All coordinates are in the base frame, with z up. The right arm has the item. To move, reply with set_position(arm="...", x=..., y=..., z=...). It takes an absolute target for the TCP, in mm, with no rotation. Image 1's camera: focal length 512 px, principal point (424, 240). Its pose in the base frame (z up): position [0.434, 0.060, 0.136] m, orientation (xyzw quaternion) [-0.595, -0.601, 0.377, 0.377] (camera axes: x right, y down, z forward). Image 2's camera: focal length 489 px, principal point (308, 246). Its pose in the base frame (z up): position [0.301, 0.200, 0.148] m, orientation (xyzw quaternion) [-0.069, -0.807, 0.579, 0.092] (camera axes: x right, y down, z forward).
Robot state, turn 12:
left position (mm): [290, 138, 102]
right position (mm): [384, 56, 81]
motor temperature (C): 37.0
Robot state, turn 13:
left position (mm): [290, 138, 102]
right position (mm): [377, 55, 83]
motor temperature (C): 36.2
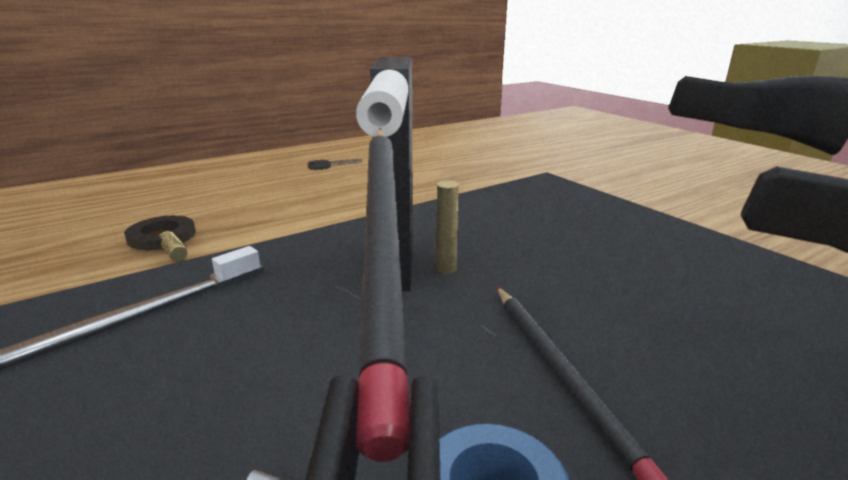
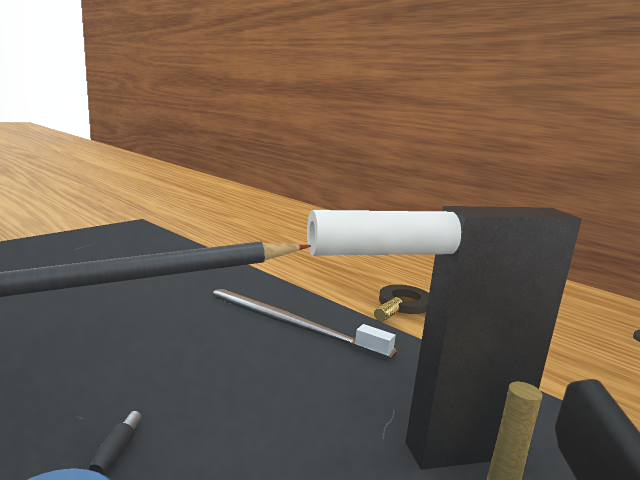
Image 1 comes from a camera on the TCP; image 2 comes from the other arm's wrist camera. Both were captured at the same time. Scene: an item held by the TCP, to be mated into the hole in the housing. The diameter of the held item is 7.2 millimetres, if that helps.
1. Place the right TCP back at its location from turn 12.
set_position(arm="right", x=384, y=56, z=81)
